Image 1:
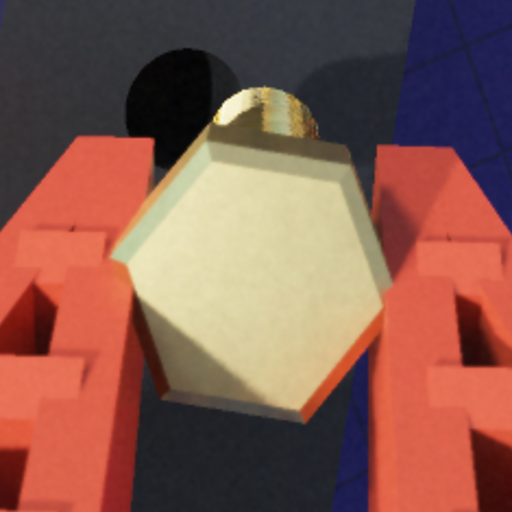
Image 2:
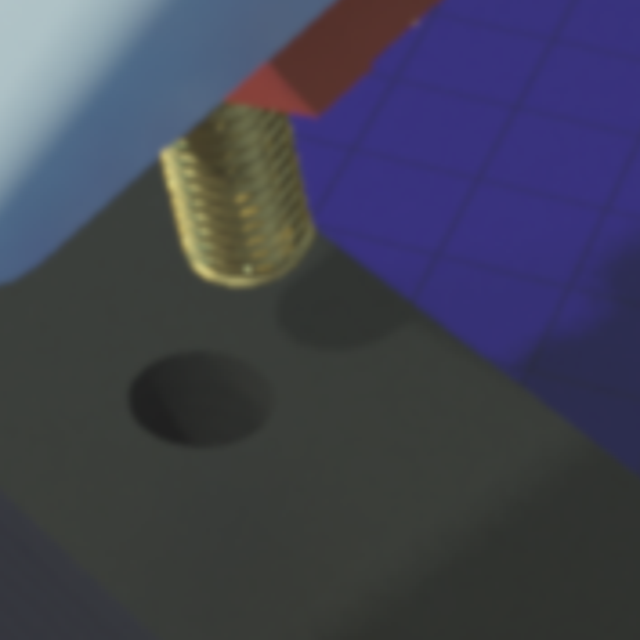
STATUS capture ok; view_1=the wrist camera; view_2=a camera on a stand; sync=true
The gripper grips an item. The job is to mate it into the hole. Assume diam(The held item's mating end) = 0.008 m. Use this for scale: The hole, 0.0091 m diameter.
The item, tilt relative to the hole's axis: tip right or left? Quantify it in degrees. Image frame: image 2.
right, 9 degrees
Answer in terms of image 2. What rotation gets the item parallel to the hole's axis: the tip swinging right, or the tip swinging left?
left
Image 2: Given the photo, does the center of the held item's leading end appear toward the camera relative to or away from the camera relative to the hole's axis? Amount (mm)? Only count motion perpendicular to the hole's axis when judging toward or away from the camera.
away, 2.0 mm
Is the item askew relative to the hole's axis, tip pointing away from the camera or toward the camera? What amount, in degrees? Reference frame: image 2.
away, 11 degrees
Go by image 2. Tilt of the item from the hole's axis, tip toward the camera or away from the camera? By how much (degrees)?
away, 11 degrees
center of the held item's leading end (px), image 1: [263, 142]
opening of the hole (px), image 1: [185, 109]
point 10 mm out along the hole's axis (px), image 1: [213, 130]
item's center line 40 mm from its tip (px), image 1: [255, 278]
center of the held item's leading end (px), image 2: [249, 239]
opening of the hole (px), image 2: [201, 398]
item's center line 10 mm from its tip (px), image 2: [224, 127]
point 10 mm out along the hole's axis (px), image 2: [202, 270]
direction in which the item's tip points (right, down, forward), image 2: [0.17, 0.73, 0.66]
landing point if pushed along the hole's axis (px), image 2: [246, 378]
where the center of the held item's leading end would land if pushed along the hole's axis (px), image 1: [228, 119]
